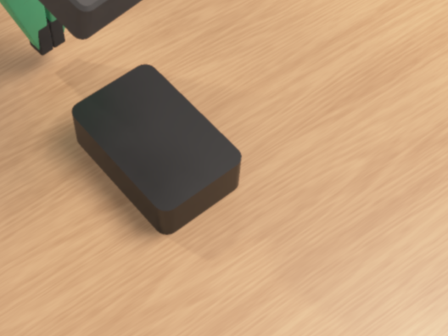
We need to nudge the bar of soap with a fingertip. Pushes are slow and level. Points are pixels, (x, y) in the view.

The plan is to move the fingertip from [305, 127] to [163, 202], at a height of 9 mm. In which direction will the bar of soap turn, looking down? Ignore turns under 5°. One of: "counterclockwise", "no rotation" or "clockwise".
clockwise
